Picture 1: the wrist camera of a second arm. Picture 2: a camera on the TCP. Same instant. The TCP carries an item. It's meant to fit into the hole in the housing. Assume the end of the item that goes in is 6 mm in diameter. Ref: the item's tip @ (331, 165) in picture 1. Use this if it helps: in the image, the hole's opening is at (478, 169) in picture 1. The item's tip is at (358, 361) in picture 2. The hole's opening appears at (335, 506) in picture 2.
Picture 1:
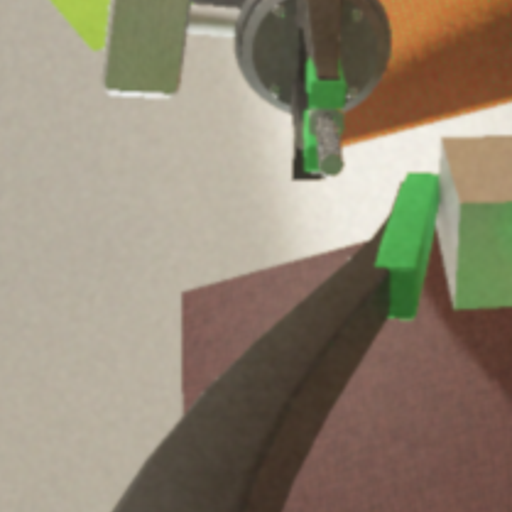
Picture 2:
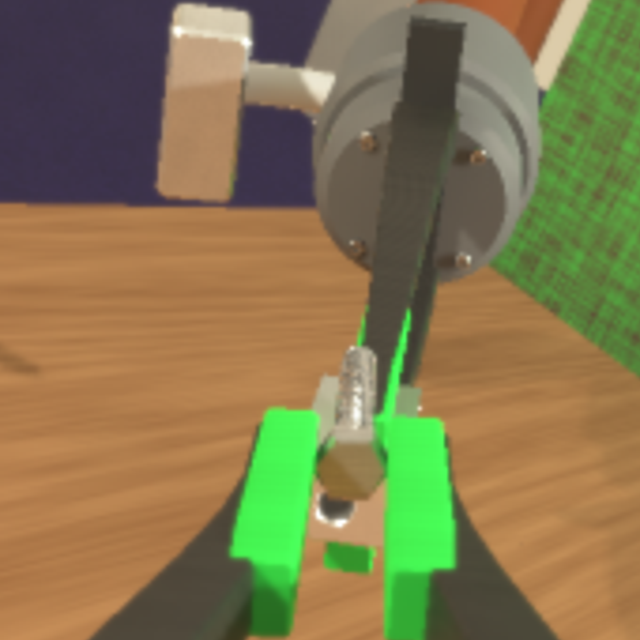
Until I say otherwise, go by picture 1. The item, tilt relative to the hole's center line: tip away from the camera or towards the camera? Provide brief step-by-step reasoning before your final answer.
Tip at (331, 165)
30 mm back along its center line: (327, 132)
If it were straight, that would be at (335, 123)
The difference has a component of 7.3 px away from the camera
At about 3.61 px/mm, that's 7.3 / 3.61 = 2.0 mm
Its back end leans asin(2.0 / 30) = 4° that way, so its tip points towards the camera
Answer: towards
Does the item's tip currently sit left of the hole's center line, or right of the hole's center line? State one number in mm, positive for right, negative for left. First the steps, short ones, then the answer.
Tip at (331, 165), hole at (478, 169)
Gap along the axis ≈ 7.6 mm
Pushed straight in, it lands at (330, 178)
Its miss has a component of 147.5 px left
Scale that way ≈ 4.57 px/mm
Offset = 147.5 / 4.57 = 32.3 mm
Answer: -32.3
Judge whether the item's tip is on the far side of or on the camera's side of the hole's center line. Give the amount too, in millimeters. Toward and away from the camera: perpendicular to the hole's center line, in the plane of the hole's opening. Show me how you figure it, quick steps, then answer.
Picture 1: tip at (331, 165), hole at (478, 169)
Picture 2: tip at (358, 361), hole at (335, 506)
Let g be the gap along the axis, d the offset away from picture 1's camera, and s the offset to the right in picture 1
s ≈ -32.3 mm
In picture 1 it looks 13.1 mm out along the axis: 0.4 g - 0.89 d - 0.2 s = 13.1
In picture 2 it looks -24.2 mm out along the axis: 0.5 g + 0.04 d + 0.86 s = -24.2
Solving: g = 7.5 mm, d = -4.1 mm
Answer: camera's side, 4.1 mm
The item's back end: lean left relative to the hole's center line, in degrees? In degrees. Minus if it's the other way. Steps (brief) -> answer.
Tip at (331, 165)
30 mm back along its center line: (327, 132)
If it were straight, that would be at (335, 123)
The difference has a component of 9.3 px left
At about 3.93 px/mm, that's 9.3 / 3.93 = 2.4 mm
Its back end leans asin(2.4 / 30) = 5° that way, so its tip points right
Answer: 5
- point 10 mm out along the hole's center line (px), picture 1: (472, 153)
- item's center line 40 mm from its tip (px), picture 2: (351, 458)
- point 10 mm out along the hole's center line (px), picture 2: (327, 535)
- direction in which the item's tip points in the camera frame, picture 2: [-0.07, -0.20, 0.98]
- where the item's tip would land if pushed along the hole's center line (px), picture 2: (363, 345)
